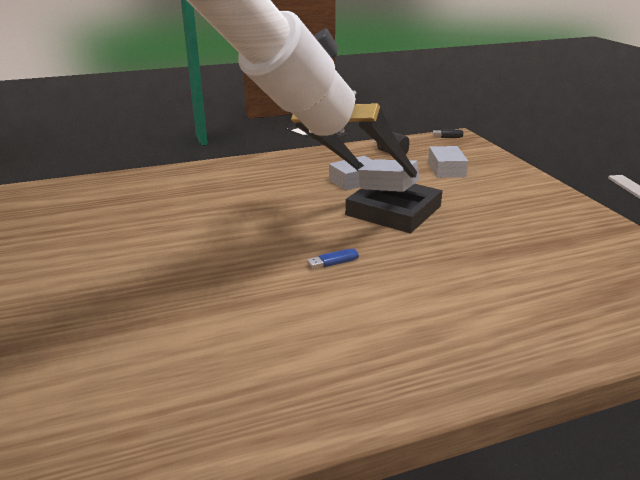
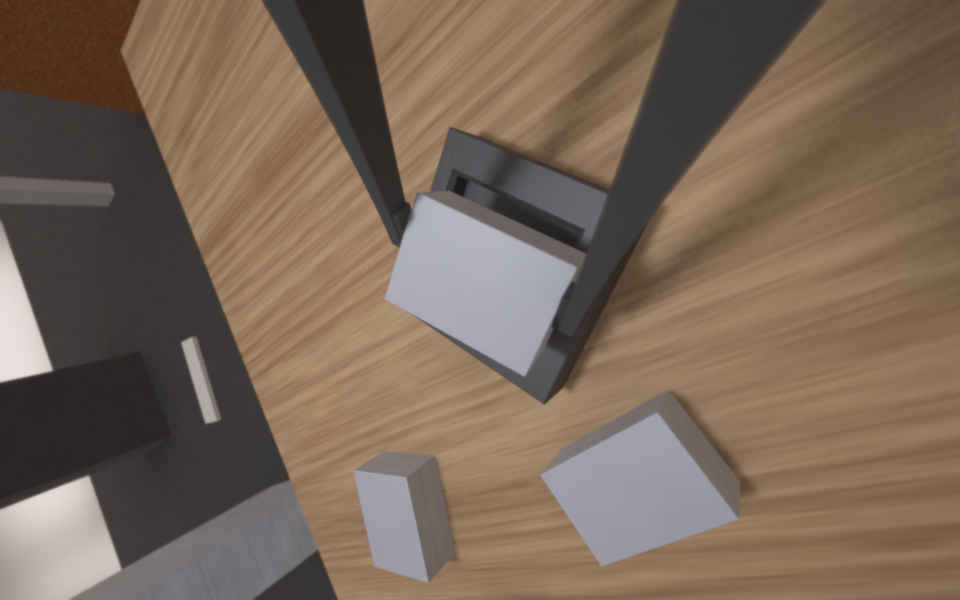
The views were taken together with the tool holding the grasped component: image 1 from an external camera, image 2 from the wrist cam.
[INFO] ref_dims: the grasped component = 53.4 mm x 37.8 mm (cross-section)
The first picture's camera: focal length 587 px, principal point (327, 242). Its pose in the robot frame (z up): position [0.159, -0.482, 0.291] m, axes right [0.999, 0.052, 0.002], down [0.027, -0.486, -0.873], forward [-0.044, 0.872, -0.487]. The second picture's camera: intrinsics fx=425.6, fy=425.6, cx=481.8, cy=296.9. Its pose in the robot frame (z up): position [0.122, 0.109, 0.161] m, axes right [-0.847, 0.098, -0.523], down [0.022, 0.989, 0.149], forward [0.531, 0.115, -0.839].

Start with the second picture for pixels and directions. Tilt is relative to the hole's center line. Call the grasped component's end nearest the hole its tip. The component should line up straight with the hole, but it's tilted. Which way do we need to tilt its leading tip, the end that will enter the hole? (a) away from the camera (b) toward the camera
b
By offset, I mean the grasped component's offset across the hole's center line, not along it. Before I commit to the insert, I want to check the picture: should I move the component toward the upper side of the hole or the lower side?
Move it toward the upper side in the picture.
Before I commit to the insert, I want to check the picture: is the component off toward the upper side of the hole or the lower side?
It's off toward the lower side in the picture.
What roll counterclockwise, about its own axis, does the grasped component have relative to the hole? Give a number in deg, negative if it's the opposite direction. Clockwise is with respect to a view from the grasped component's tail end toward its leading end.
-1
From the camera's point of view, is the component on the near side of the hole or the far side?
The near side.
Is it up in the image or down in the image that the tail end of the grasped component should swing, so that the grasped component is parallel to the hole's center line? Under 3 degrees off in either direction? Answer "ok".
up
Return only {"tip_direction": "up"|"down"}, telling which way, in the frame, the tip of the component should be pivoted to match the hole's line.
{"tip_direction": "down"}
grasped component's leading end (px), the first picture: (389, 184)
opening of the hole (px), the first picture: (395, 196)
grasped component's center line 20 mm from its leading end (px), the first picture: (387, 167)
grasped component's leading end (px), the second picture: (496, 271)
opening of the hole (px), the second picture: (493, 250)
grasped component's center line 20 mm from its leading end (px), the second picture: (474, 283)
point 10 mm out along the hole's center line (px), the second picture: (479, 252)
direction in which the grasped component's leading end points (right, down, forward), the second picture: [0.37, -0.24, 0.90]
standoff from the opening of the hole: 10 mm
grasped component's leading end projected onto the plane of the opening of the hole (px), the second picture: (509, 268)
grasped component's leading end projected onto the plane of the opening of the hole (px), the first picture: (389, 193)
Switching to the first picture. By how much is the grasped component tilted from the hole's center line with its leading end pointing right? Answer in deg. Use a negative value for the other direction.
9
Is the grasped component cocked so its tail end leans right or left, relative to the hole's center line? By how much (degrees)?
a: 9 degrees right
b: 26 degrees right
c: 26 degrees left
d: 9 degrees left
d
